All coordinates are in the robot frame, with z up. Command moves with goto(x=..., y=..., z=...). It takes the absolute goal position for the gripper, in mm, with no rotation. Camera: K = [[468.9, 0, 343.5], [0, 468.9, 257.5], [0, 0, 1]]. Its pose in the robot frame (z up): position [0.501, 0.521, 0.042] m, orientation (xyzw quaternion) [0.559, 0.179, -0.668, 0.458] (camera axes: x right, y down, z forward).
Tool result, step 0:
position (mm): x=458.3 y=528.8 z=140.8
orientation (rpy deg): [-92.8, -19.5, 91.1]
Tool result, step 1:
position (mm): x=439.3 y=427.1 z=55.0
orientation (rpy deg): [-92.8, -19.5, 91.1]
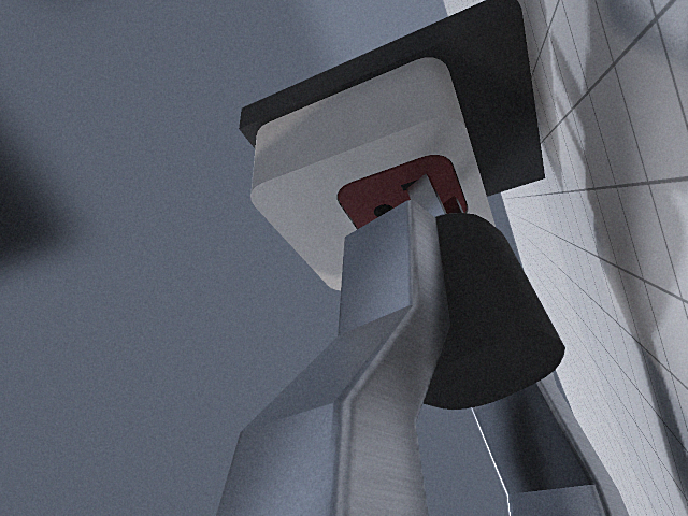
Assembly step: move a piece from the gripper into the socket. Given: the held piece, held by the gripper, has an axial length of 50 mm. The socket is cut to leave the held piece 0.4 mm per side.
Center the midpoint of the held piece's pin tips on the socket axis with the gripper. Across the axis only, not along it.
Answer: goto(x=439.3, y=425.5, z=58.6)
